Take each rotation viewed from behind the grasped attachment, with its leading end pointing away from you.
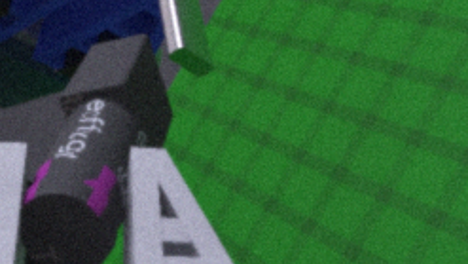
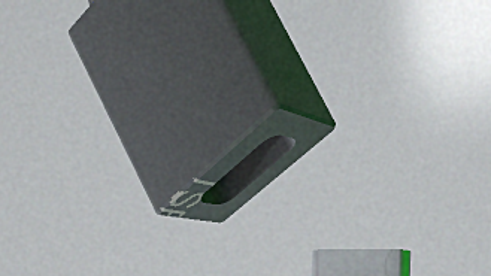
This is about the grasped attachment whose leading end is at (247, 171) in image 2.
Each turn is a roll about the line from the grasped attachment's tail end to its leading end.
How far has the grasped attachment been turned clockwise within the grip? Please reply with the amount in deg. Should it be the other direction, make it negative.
-21.0
